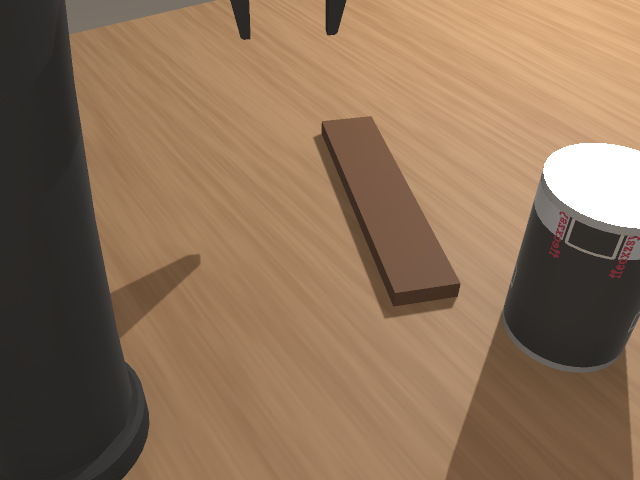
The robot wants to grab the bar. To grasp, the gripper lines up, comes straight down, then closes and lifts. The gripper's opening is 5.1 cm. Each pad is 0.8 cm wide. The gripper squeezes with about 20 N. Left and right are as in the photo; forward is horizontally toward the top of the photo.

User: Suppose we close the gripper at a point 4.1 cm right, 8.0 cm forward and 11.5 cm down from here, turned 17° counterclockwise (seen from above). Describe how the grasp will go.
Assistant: A finger catches its edge, and pushes it aside.
